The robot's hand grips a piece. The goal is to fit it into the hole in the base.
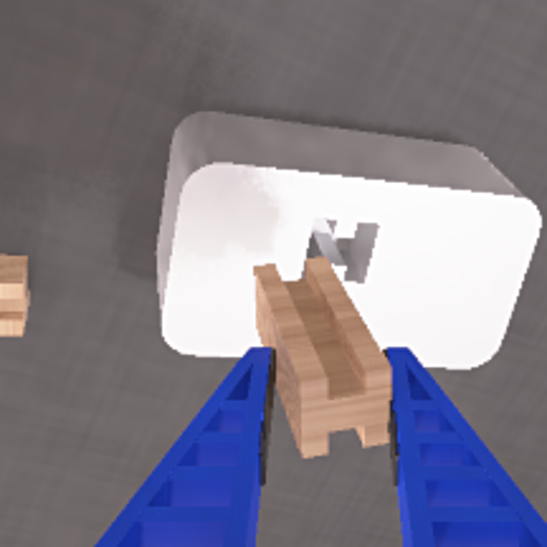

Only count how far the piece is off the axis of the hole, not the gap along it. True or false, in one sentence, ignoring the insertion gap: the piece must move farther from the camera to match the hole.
True, it must move farther from the camera.
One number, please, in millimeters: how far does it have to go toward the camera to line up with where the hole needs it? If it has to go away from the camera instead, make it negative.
-10.6 mm
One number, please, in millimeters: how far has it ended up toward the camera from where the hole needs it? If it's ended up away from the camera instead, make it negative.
+10.6 mm
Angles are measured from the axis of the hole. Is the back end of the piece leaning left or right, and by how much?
Right, 3°
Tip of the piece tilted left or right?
Left
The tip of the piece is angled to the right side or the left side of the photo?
It is angled to the left side.
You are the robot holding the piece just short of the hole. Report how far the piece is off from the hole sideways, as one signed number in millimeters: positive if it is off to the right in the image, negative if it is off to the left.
-13.1 mm
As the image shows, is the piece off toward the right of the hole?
No
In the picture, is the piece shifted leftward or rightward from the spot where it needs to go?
It's shifted leftward.
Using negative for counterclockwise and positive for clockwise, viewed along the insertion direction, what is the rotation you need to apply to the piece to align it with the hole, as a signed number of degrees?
+12°
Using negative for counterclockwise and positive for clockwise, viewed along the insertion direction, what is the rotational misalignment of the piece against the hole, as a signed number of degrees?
-12°
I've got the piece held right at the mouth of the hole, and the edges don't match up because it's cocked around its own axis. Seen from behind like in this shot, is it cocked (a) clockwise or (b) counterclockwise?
b
